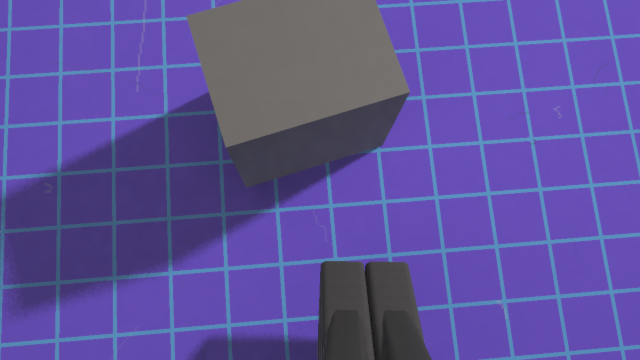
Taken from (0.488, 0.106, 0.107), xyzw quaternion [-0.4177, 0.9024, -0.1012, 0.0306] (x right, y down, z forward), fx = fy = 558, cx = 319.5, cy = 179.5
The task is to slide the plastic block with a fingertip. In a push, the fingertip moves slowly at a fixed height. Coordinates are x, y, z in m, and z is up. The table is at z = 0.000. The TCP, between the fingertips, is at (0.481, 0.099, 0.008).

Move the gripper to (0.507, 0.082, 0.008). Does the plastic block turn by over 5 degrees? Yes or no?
Yes
